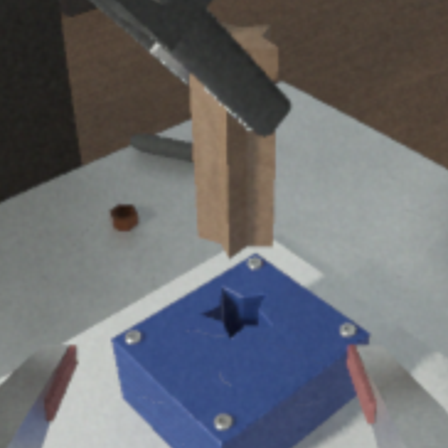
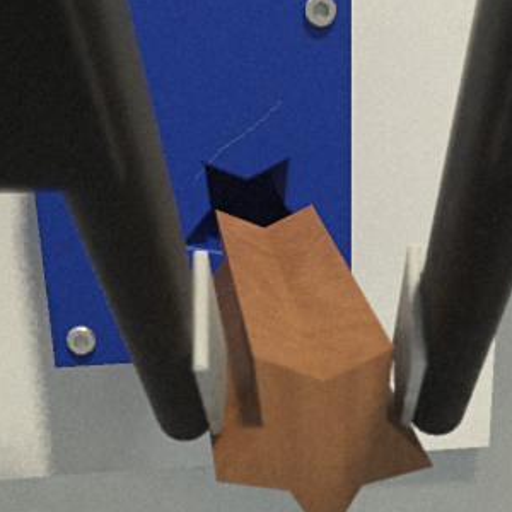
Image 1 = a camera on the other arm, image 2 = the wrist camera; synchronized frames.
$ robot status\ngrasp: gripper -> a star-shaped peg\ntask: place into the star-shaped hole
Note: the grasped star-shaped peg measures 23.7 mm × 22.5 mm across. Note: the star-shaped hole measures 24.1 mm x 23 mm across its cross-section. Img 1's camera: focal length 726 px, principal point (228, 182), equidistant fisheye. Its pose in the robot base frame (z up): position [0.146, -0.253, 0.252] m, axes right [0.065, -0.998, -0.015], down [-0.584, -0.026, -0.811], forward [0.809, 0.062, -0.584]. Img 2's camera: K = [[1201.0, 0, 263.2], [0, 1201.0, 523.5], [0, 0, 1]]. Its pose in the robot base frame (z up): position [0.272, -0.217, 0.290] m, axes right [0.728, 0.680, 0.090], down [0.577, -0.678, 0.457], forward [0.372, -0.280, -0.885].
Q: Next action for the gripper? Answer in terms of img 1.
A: It's lined up and straight, so slide it straight in.
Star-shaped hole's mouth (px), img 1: (238, 311)
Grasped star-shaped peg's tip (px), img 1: (237, 234)
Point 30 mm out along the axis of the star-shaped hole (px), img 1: (237, 244)
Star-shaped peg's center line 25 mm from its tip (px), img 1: (237, 168)
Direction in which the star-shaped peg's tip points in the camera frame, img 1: [0.02, 0.81, 0.58]
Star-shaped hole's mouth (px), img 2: (248, 220)
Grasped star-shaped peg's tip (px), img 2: (265, 272)
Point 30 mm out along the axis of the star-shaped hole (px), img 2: (263, 264)
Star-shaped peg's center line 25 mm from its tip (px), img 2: (283, 322)
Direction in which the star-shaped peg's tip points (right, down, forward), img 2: [-0.09, -0.46, 0.88]
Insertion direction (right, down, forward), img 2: [-0.09, -0.46, 0.89]
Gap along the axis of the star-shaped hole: 34.2 mm
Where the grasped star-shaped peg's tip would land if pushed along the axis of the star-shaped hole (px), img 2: (248, 221)
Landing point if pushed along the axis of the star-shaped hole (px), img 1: (238, 311)
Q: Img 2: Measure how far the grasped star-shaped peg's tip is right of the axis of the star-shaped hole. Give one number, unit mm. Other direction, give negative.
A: 0.0
